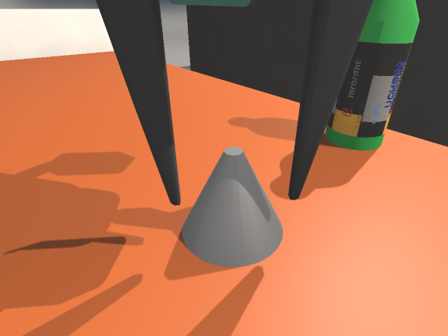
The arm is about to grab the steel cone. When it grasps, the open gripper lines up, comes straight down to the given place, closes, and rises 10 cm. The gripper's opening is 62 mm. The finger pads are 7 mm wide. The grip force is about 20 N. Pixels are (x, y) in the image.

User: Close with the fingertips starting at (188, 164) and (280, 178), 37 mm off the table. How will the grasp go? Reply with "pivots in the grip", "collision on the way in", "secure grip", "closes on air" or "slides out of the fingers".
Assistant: slides out of the fingers
